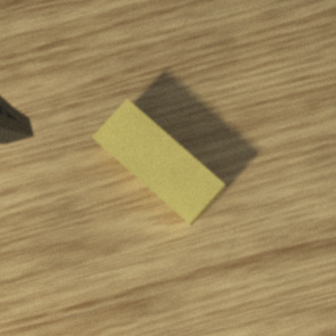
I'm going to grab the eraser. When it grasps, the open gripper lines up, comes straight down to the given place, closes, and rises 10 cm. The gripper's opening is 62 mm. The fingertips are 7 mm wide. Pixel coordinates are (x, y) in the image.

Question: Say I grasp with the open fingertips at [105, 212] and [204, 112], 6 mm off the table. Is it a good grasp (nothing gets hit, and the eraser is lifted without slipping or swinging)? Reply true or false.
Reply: true
